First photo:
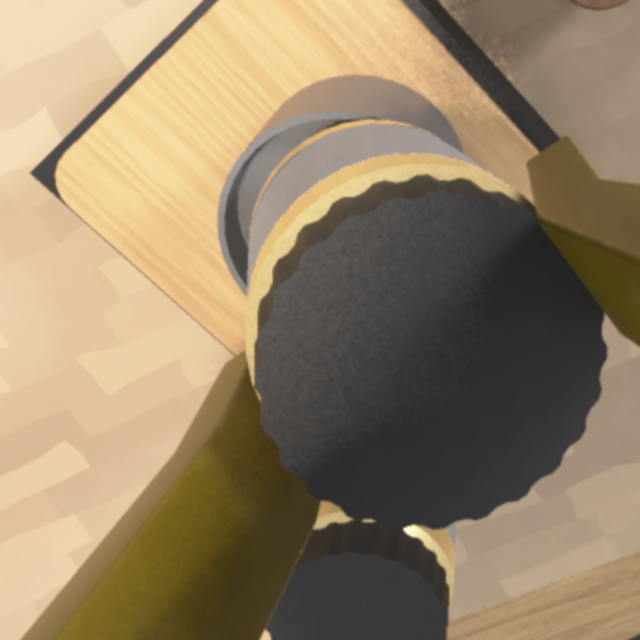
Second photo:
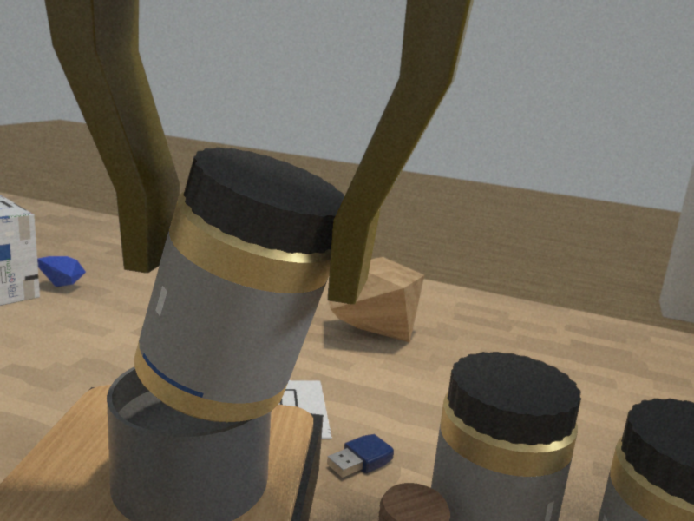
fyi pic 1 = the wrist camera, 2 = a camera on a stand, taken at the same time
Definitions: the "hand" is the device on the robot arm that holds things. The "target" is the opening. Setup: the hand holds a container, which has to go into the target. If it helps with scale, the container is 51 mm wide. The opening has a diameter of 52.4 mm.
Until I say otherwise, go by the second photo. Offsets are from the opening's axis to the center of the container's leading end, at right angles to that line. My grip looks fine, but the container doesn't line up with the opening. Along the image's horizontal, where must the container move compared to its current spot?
To the left of it.
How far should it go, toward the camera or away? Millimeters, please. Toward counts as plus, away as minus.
-5.4 mm
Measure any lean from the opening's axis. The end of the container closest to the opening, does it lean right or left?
It leans left.
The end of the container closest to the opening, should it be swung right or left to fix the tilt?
It should be swung right.
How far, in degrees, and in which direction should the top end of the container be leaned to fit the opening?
14° to the left
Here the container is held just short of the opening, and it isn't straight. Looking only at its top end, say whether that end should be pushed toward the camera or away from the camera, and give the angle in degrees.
Away from the camera, 7°
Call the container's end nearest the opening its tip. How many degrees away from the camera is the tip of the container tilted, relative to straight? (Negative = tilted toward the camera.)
7°
